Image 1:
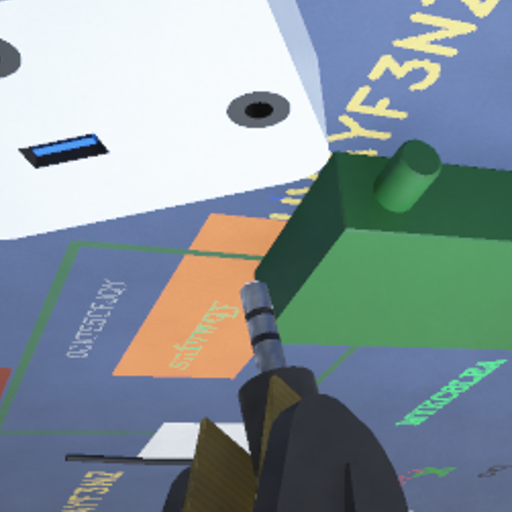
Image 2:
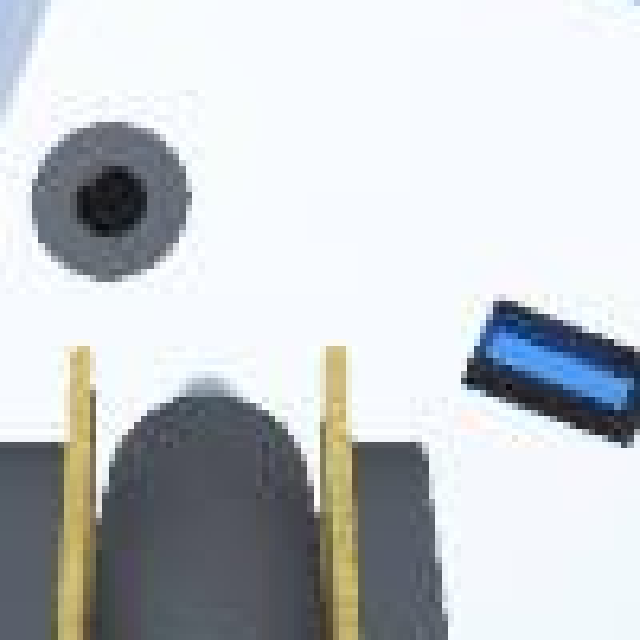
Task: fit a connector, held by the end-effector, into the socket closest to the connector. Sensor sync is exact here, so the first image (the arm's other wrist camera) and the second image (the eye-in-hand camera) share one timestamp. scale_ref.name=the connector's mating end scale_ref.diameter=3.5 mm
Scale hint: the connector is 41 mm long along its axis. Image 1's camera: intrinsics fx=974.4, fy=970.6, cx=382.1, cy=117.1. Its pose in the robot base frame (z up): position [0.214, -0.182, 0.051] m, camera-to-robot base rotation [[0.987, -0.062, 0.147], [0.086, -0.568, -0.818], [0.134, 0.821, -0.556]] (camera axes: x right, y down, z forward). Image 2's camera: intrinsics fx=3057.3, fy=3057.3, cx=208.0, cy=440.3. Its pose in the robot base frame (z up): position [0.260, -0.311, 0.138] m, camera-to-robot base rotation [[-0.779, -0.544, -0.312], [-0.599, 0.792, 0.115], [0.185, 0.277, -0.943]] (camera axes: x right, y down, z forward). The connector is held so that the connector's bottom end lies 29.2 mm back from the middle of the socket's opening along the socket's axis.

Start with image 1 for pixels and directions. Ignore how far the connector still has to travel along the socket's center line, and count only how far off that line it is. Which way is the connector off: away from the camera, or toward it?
toward
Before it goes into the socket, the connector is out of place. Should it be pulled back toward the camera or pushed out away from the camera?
Pushed out
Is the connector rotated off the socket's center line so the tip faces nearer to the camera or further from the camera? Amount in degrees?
7° further
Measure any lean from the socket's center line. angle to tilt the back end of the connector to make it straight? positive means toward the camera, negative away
-7°
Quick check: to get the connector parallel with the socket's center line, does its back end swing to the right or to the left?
left
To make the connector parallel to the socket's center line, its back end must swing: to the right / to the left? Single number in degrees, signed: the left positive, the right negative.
8
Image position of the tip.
x=252, y=286
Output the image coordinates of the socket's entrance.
x=258, y=110
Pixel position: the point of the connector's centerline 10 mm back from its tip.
x=269, y=356
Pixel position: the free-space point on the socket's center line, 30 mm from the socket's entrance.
x=273, y=300
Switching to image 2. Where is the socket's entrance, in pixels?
x=110, y=201
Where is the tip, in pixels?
x=208, y=405
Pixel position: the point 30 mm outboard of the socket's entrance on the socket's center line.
x=207, y=329
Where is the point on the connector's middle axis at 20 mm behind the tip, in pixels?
x=208, y=536
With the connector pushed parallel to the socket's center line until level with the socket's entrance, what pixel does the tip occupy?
x=114, y=270
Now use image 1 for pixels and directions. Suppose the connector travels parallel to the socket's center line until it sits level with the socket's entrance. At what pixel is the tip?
x=240, y=98
